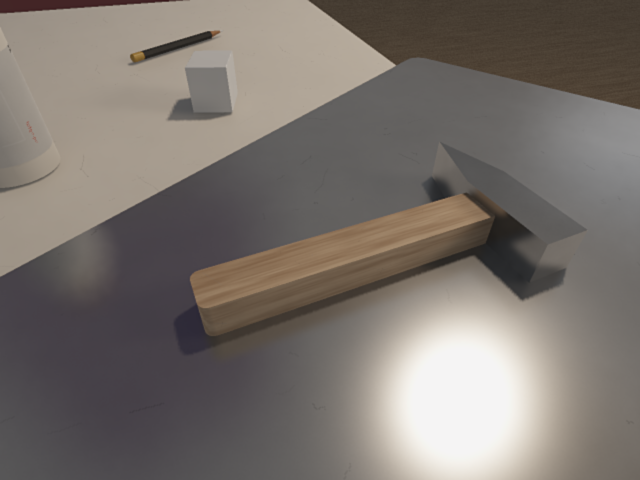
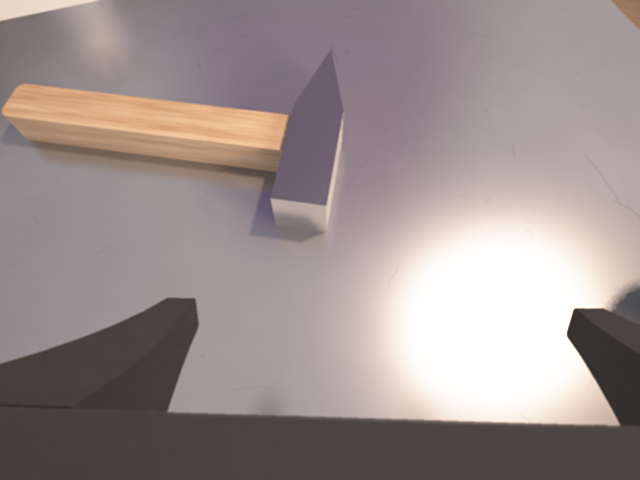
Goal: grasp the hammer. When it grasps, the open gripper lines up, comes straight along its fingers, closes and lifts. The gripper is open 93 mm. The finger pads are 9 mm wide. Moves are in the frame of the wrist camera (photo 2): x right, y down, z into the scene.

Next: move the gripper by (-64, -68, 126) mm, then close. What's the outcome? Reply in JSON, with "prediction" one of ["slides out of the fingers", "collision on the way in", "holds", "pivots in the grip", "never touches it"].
{"prediction": "collision on the way in"}

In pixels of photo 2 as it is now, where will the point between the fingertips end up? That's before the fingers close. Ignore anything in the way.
(232, 150)
